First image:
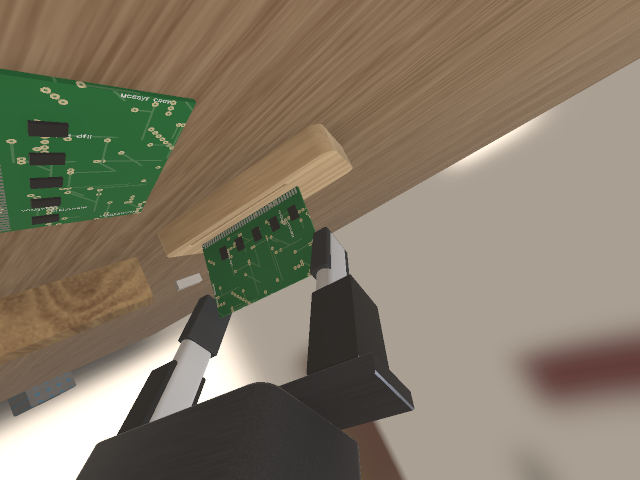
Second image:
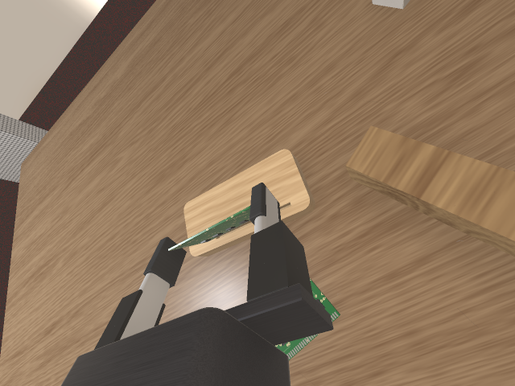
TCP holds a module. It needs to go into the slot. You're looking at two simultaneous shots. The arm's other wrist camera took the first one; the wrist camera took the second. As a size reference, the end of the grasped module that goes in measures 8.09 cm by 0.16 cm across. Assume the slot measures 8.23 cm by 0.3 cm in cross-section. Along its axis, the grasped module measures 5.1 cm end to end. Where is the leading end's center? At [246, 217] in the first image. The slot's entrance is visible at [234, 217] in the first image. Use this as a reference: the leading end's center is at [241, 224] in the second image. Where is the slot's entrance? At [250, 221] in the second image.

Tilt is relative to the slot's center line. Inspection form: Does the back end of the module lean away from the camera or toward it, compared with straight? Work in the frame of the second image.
The back end leans 8.6° toward the camera.
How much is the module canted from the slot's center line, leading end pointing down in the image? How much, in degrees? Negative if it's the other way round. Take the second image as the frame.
-9.3
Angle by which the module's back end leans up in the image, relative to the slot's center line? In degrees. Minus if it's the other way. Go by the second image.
-9.3
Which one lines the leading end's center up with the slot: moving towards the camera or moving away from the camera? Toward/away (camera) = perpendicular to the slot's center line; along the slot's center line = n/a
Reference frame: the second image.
Towards
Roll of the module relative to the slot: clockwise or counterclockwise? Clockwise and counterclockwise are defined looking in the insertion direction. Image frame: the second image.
Counterclockwise
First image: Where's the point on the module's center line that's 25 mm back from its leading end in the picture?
[257, 253]
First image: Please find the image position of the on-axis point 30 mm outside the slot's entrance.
[254, 259]
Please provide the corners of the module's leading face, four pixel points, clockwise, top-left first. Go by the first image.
[203, 243], [294, 187], [295, 188], [205, 244]
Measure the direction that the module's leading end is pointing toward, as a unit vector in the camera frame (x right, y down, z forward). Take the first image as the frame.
[-0.34, -0.89, 0.29]
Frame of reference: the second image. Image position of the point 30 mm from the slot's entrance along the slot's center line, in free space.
[231, 216]
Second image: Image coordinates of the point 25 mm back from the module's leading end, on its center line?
[227, 225]
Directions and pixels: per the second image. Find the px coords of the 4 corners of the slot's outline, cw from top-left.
[216, 235], [289, 202], [290, 205], [216, 238]
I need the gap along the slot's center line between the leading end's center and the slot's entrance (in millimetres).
4.3
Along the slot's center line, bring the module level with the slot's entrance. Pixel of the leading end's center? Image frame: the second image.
[244, 224]
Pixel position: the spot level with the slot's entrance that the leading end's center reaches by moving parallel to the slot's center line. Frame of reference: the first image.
[243, 211]
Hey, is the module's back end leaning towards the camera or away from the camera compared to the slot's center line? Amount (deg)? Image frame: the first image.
9.9 degrees towards
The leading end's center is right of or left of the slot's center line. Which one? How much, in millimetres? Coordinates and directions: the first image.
6.4 mm right
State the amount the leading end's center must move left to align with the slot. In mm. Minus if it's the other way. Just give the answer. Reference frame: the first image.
6.4
